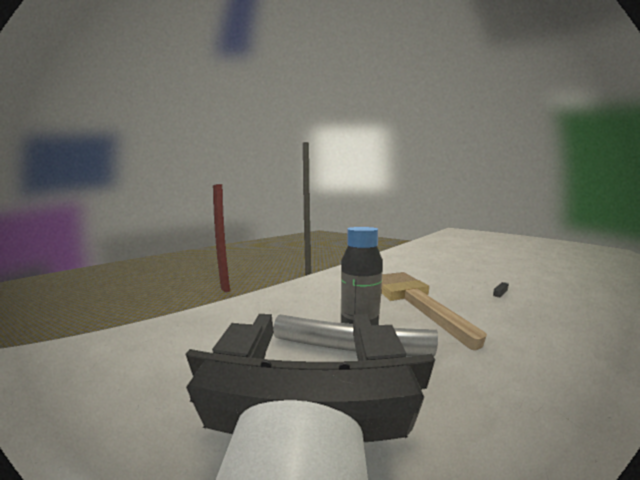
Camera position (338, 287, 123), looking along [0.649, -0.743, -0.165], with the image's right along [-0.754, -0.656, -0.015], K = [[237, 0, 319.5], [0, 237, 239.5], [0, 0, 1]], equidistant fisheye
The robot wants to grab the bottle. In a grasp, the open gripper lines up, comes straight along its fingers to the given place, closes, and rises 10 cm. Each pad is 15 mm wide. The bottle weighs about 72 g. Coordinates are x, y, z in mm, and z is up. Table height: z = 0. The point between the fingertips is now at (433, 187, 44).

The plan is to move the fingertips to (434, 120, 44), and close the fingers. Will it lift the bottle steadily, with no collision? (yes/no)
no

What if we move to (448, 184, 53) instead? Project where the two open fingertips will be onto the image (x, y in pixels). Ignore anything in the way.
(261, 302) and (336, 304)

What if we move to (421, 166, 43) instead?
(307, 318) and (383, 316)

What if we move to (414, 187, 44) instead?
(292, 333) and (377, 331)

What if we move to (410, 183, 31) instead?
(301, 349) and (384, 348)

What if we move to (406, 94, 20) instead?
(374, 314) and (427, 311)

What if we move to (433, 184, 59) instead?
(274, 301) and (356, 301)

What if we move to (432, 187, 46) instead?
(273, 319) and (354, 320)

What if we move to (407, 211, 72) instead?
(262, 308) and (371, 308)
